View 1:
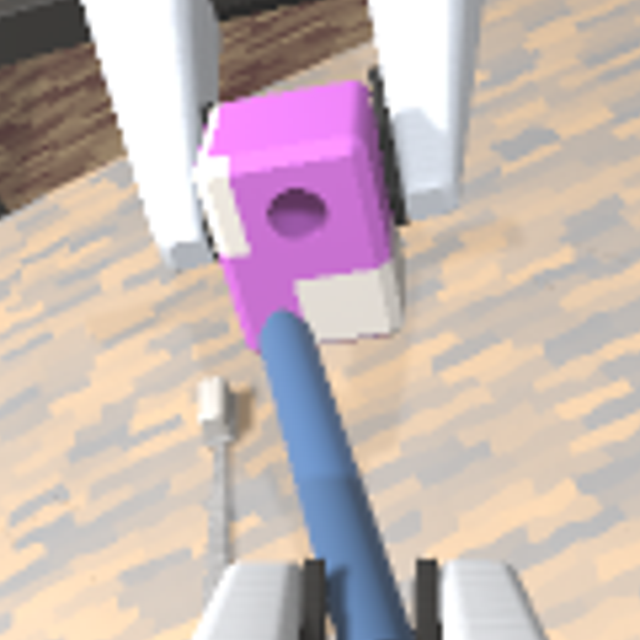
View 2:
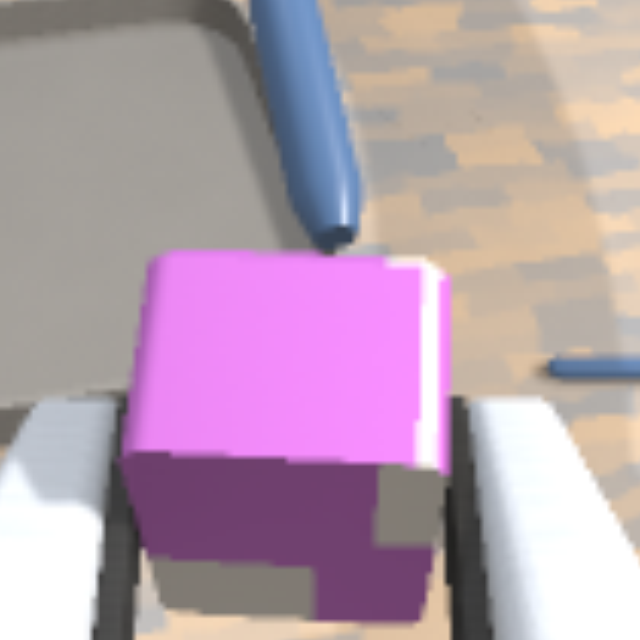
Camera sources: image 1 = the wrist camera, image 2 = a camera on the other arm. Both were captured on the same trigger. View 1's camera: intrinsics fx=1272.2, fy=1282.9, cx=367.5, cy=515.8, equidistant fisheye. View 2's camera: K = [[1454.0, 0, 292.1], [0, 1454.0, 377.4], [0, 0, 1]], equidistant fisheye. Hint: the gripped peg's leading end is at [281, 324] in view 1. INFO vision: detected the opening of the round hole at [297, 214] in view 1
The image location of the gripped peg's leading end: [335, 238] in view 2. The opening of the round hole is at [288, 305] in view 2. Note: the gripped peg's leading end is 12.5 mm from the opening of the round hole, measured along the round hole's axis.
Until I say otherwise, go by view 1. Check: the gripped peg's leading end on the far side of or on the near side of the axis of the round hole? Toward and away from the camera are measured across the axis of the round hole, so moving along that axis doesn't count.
Far side
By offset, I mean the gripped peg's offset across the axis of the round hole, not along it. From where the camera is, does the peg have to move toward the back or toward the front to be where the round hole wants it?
front
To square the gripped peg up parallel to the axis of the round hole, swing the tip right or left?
Right
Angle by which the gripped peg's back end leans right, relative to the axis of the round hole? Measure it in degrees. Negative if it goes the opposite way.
11.3
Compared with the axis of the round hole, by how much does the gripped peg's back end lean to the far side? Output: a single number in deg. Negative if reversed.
-10.1
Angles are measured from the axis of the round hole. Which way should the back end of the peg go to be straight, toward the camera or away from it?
Away from the camera, by 10.1°.
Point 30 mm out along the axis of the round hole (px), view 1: [279, 356]
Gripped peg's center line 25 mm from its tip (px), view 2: [286, 19]
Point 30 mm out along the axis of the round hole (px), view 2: [311, 29]
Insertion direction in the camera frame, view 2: [-0.07, 0.87, -0.49]
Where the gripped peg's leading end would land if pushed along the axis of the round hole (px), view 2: [327, 358]
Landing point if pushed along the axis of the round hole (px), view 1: [288, 269]
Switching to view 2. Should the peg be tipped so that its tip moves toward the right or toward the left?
Its tip should move toward the left.
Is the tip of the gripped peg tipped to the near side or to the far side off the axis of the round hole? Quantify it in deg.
Far side, 5.1°
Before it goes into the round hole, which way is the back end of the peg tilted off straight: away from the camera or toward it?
The back end is tilted 5.1° toward the camera.
